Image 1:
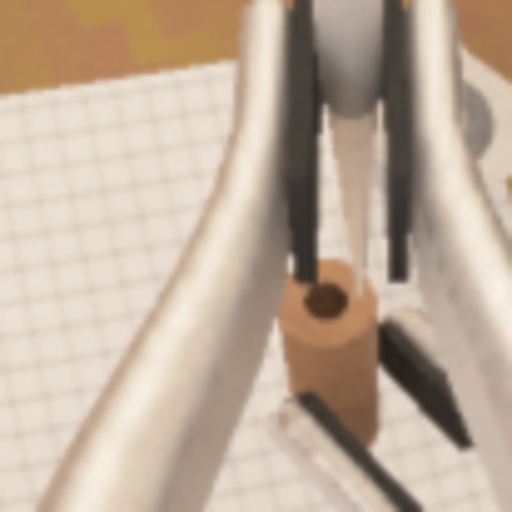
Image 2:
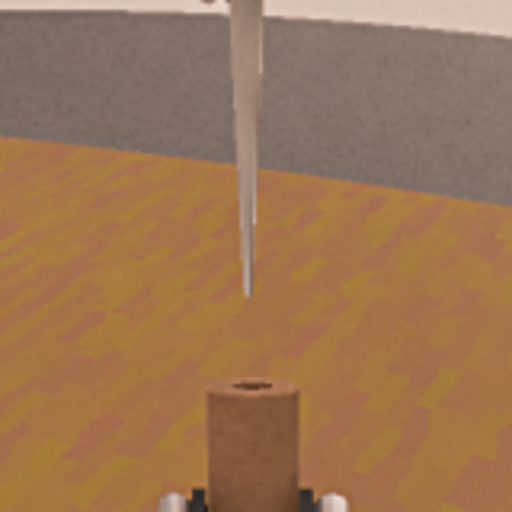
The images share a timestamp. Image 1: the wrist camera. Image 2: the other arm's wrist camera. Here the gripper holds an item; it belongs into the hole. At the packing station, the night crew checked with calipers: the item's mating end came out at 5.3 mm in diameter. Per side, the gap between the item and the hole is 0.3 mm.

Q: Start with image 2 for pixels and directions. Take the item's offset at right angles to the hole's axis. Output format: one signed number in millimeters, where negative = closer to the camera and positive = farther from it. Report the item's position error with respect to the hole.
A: -7
